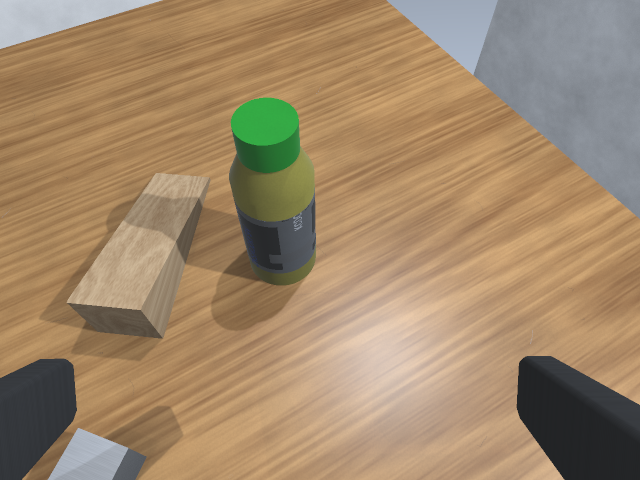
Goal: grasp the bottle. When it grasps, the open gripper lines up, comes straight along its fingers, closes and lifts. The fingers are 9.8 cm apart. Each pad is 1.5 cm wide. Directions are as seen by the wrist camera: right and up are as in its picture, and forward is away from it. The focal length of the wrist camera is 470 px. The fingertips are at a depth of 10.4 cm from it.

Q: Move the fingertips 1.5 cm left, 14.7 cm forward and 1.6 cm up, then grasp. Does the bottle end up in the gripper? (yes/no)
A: no

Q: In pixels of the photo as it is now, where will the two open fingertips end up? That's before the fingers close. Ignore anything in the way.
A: (190, 271) and (373, 270)

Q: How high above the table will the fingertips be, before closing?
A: 2.6 cm
